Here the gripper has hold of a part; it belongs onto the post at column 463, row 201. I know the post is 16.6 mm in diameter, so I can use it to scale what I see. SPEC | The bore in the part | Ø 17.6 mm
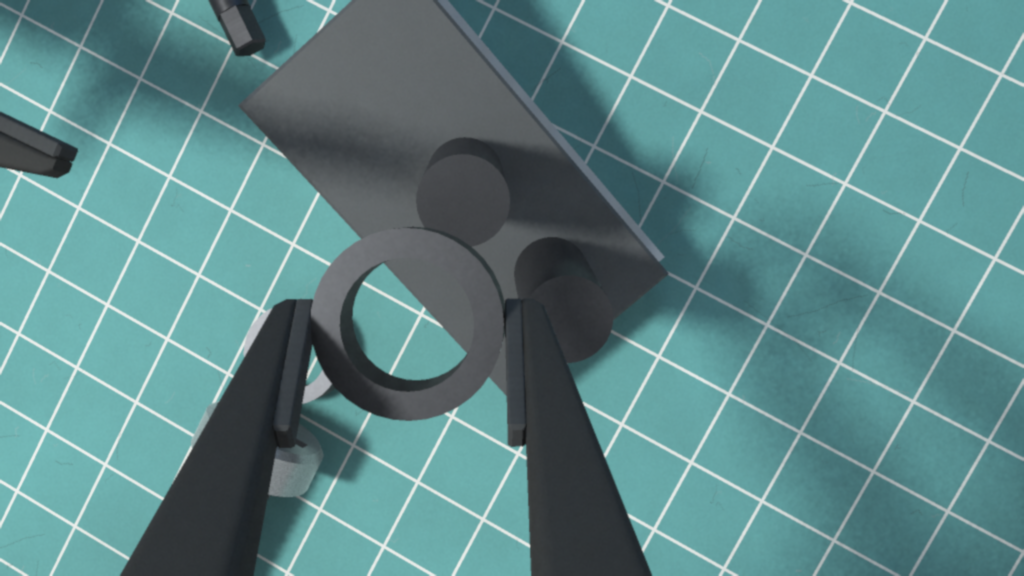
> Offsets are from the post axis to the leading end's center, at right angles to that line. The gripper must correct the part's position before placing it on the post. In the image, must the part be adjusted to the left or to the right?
To the right

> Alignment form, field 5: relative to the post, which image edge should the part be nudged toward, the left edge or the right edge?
Right edge

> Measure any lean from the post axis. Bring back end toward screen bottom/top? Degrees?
Toward screen bottom, 8.5°

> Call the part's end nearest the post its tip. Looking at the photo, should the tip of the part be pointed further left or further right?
It should be pointed further left.

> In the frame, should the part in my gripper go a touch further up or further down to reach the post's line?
up

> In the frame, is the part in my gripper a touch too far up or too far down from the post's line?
down
